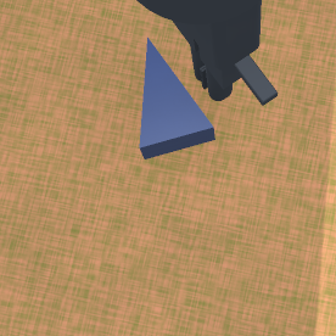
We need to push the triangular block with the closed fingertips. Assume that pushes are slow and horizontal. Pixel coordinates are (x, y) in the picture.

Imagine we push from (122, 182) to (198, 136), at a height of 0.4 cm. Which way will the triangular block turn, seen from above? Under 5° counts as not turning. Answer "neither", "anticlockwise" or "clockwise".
anticlockwise
